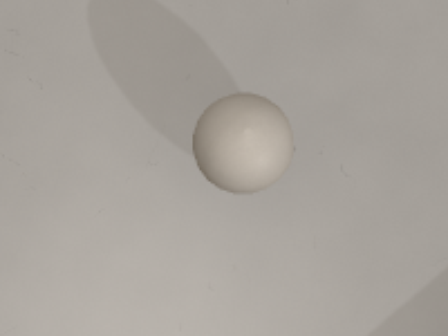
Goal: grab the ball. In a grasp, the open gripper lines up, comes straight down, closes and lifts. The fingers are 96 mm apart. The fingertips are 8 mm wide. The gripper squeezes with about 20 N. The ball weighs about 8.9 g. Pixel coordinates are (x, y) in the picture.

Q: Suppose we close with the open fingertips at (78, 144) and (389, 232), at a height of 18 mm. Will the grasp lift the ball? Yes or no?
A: No
